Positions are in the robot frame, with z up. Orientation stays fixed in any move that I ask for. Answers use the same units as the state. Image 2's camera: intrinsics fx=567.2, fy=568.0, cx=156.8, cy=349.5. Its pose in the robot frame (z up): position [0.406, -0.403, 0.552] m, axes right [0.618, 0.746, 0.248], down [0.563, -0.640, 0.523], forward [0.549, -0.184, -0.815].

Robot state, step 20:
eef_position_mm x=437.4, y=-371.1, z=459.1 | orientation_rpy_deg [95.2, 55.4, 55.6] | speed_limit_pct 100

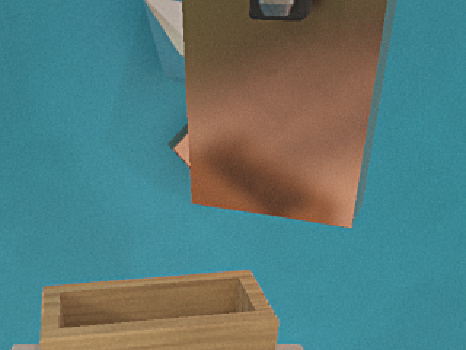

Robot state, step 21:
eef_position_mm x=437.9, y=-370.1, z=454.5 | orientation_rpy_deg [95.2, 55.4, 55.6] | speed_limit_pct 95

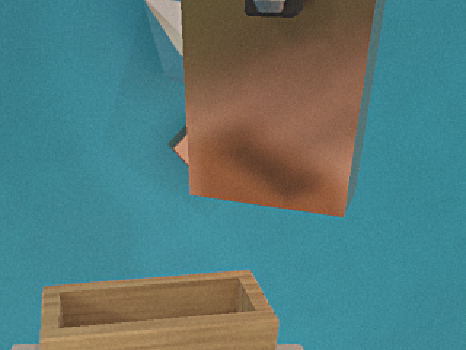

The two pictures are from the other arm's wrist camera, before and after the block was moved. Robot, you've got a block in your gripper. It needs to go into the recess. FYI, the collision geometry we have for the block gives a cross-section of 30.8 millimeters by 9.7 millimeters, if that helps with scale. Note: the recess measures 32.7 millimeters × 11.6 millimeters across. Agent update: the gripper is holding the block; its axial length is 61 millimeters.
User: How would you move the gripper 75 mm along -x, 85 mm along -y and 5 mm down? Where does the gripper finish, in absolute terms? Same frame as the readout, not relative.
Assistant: x=362.9, y=-455.1, z=449.5
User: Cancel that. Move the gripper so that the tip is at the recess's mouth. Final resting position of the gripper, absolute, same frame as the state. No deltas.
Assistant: x=427.9, y=-398.9, z=472.9
